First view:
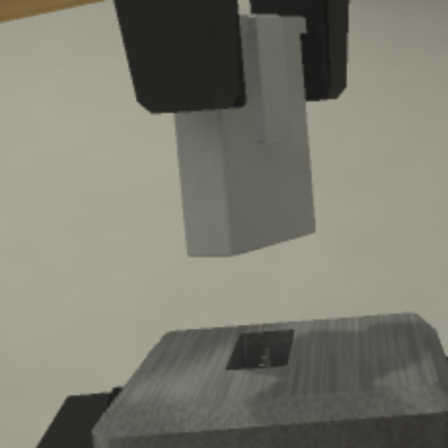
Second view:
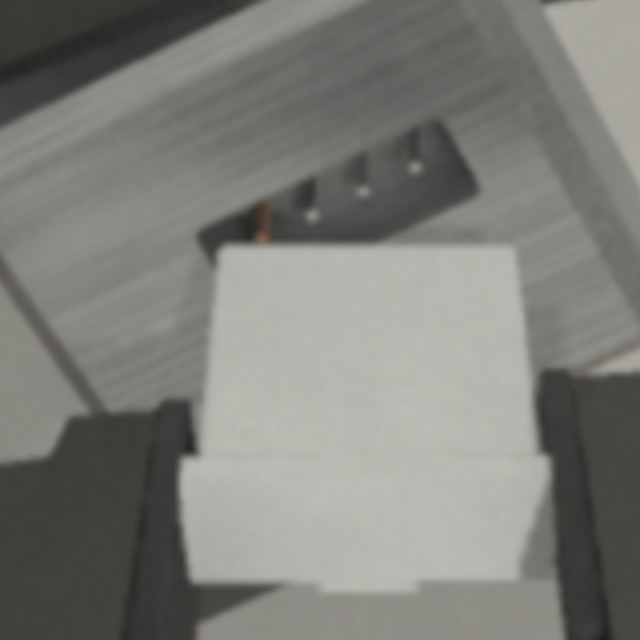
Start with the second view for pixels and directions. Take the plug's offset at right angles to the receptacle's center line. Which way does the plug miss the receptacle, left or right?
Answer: right

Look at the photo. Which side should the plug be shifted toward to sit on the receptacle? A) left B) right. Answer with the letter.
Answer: A

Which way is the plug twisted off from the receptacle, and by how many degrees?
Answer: Clockwise, 28°

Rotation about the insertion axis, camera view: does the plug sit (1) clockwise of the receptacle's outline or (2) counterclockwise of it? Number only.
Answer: 1

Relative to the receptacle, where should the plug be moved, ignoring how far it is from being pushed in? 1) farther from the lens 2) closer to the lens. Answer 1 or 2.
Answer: 1

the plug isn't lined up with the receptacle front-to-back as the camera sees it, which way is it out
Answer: forward, toward the camera

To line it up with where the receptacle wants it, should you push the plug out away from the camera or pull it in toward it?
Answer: Push out

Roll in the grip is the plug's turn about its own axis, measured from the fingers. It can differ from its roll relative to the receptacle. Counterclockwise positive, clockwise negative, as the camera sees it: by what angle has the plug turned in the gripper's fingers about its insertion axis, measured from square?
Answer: -5°

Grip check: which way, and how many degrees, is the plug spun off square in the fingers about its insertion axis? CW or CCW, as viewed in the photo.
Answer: CW 5°
